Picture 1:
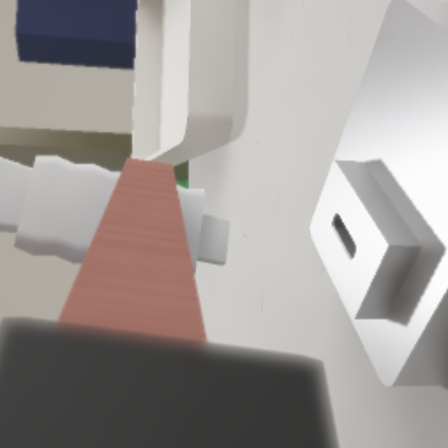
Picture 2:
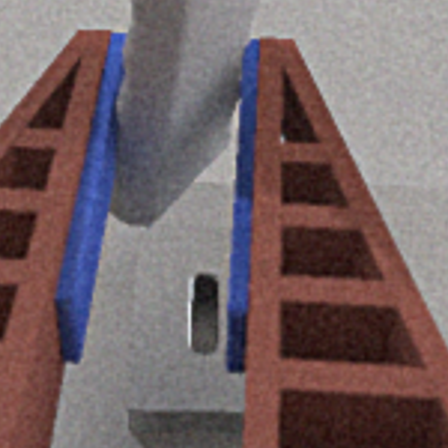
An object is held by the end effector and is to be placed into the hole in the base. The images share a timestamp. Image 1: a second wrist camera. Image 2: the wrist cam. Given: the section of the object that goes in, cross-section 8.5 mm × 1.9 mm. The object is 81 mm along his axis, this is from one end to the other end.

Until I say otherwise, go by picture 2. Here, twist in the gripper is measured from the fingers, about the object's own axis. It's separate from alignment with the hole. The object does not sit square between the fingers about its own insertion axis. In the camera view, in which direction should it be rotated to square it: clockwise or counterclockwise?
Counterclockwise
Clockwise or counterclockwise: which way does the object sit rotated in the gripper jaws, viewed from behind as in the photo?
Clockwise
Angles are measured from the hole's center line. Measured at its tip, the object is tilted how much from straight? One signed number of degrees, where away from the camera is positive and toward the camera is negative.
-6°
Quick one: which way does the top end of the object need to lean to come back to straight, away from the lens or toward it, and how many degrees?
Toward the lens, 6°
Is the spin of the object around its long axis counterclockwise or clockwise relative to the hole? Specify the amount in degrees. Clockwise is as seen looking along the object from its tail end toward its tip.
34° clockwise
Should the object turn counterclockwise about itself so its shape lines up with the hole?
Yes
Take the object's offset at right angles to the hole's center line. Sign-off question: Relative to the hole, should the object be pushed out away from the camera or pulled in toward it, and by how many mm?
In toward the camera, 2.4 mm
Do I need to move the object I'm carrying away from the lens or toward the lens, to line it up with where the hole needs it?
I need to move it toward the lens.
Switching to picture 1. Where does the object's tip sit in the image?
(226, 242)
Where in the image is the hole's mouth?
(343, 235)
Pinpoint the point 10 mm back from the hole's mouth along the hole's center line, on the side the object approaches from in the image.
(289, 234)
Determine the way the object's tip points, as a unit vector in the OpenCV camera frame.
[0.97, 0.22, 0.13]
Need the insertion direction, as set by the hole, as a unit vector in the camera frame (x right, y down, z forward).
[0.99, 0.05, 0.16]
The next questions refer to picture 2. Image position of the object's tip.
(164, 201)
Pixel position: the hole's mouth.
(204, 312)
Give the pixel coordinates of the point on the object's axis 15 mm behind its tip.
(181, 102)
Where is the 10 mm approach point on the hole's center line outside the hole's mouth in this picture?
(204, 269)
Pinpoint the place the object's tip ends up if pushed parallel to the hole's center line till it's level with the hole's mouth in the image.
(168, 294)
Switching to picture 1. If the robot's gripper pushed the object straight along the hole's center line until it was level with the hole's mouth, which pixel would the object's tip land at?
(332, 245)
